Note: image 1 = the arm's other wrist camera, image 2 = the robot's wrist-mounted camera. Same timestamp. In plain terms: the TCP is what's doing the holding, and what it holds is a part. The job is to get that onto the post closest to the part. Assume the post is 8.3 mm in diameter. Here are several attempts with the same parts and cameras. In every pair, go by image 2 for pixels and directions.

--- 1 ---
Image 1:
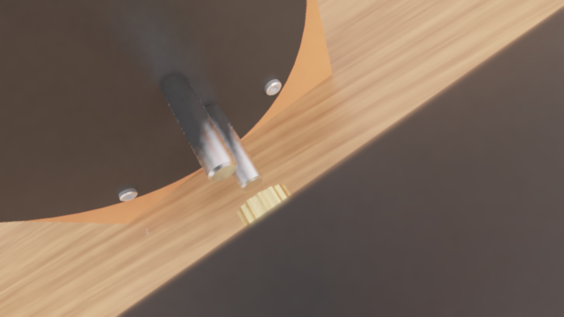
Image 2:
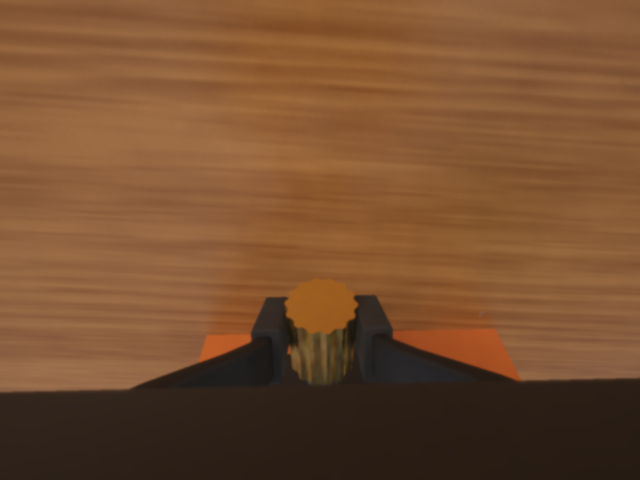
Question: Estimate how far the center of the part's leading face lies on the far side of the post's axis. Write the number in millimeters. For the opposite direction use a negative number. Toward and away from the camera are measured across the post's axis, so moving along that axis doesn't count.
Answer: 0.0
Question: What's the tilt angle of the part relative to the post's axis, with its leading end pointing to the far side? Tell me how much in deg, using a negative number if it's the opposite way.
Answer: 0
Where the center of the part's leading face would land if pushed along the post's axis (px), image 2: (322, 368)
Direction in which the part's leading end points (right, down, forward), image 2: [0.02, 0.80, 0.60]

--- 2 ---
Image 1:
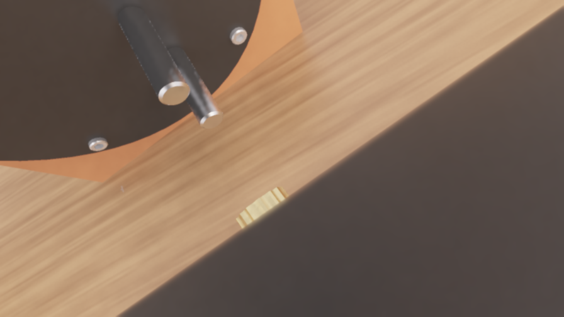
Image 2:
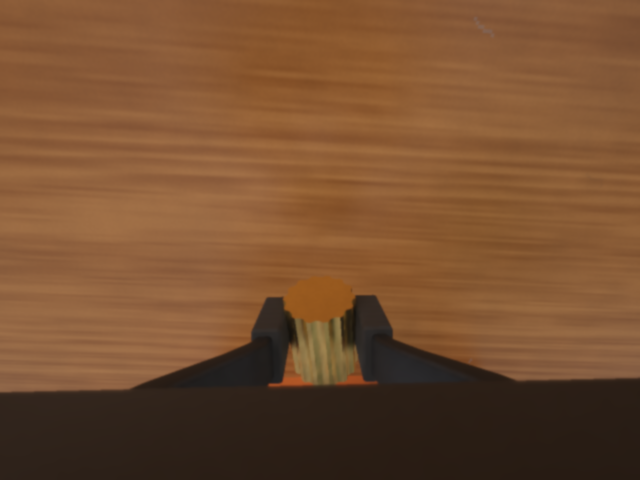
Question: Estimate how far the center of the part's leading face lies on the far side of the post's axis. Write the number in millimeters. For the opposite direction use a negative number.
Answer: 4.0
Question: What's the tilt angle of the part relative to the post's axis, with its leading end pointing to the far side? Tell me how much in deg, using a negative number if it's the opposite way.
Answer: -7
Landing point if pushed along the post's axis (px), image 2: (326, 414)
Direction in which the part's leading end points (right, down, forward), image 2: [0.08, 0.87, 0.49]
